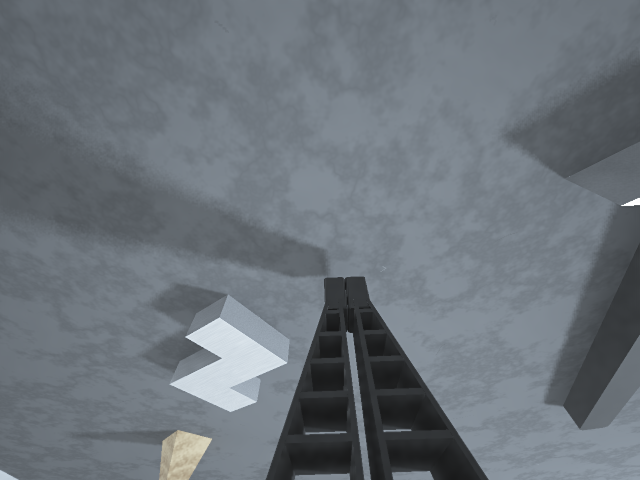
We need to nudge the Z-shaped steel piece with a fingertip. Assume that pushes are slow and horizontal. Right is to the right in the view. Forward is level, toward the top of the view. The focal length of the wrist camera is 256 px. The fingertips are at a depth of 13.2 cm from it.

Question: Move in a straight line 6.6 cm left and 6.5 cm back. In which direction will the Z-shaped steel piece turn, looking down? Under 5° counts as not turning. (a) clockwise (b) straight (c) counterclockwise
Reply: b
